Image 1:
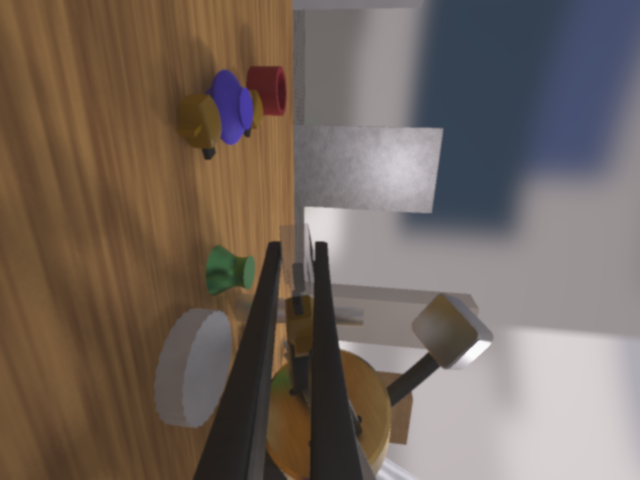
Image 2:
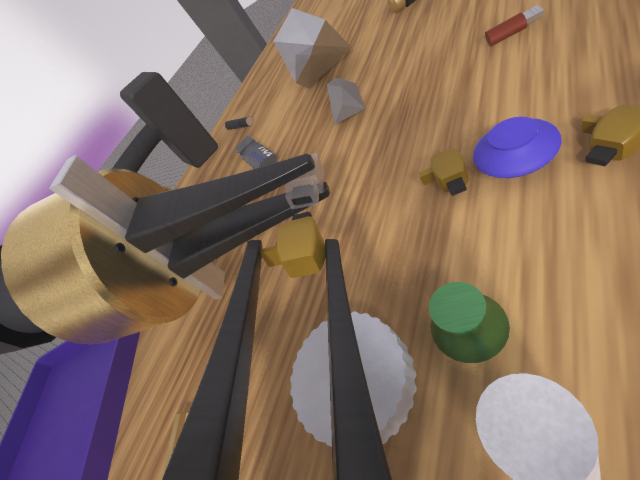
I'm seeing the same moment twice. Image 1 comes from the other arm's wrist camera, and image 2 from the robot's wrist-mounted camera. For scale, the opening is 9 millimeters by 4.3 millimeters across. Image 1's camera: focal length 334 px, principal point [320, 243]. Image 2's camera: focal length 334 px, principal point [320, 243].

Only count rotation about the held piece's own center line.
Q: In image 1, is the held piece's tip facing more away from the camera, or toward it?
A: toward
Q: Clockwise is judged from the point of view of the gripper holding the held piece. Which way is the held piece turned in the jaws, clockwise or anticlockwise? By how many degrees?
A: anticlockwise, 17.7°
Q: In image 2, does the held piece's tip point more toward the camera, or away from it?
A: away
